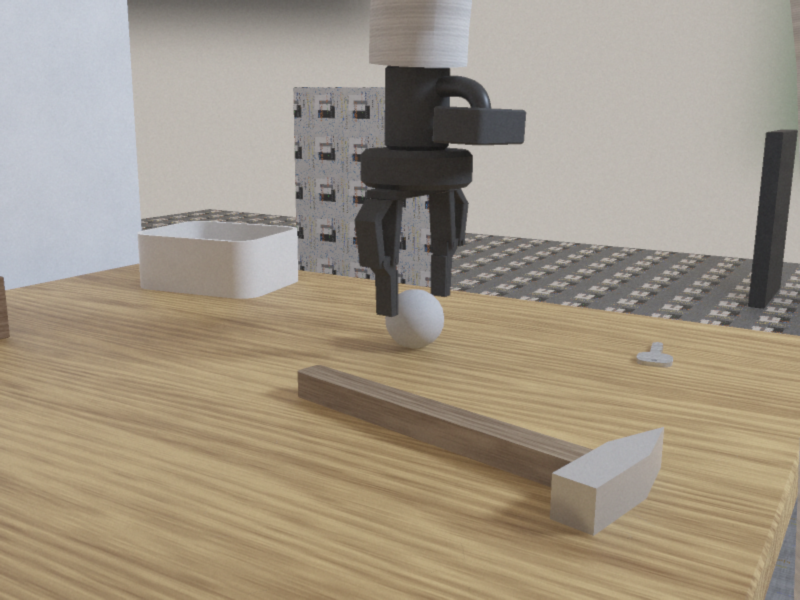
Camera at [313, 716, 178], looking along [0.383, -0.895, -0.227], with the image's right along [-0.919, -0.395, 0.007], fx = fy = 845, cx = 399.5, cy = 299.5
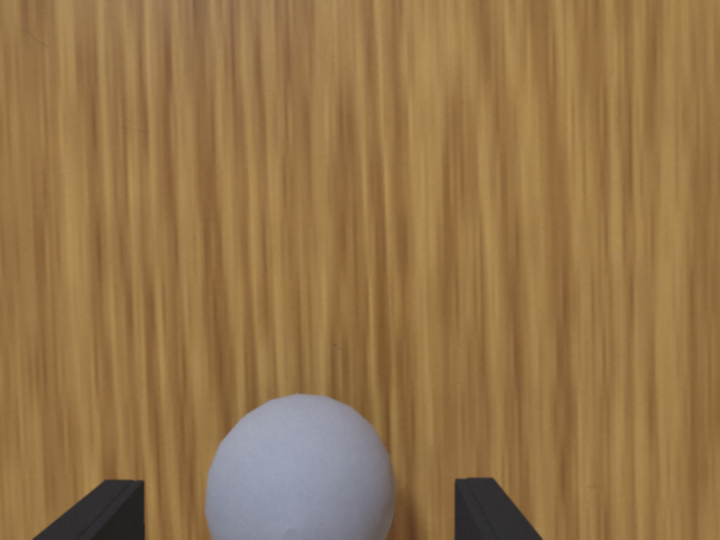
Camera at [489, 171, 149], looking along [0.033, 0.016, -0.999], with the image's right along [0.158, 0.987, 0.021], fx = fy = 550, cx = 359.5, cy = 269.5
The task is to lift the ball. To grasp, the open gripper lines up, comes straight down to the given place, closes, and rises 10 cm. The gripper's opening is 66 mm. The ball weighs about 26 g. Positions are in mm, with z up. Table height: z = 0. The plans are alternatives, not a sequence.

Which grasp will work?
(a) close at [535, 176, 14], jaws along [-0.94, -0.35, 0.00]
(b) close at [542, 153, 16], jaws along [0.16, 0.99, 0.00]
(b)
